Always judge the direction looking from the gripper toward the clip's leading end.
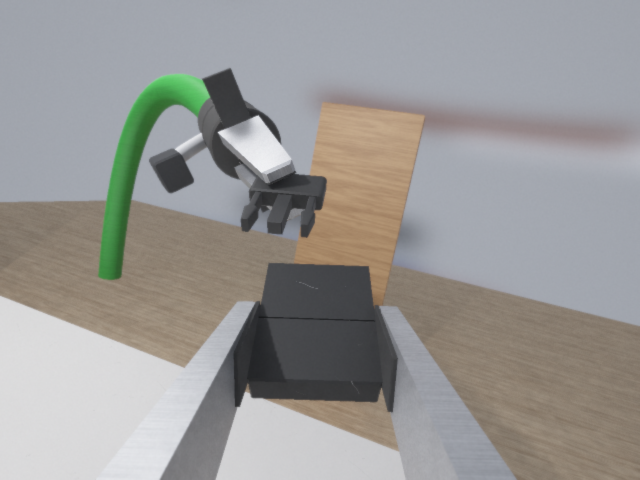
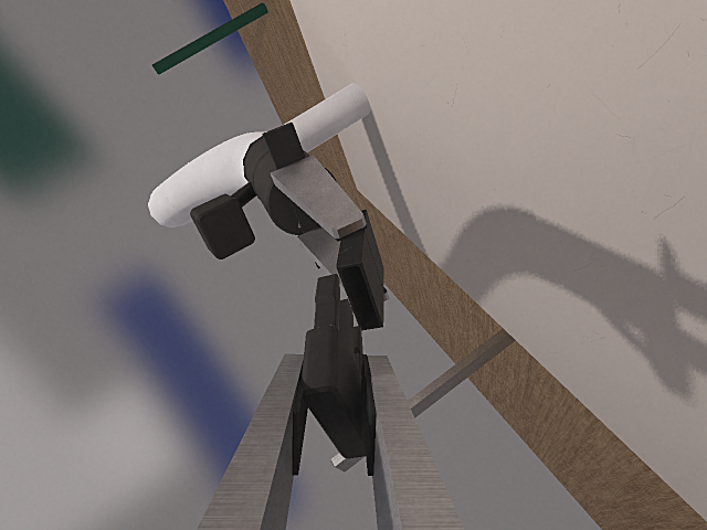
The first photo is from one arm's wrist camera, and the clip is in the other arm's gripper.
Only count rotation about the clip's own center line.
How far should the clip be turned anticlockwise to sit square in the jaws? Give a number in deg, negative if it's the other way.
-19
